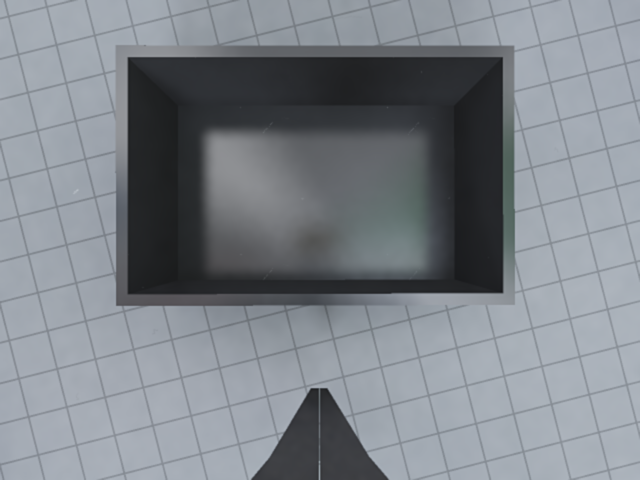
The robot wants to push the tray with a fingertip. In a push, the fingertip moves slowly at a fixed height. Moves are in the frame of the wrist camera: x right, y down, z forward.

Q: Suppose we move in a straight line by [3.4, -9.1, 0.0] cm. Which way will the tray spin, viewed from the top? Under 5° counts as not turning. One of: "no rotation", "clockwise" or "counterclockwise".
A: counterclockwise

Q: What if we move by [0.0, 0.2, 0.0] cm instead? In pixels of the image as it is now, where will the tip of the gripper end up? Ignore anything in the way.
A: [319, 401]

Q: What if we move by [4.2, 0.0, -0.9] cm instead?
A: [423, 407]

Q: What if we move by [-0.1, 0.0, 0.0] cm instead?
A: [317, 396]

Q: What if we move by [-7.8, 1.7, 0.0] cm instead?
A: [137, 436]

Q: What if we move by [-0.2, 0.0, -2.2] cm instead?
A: [313, 425]
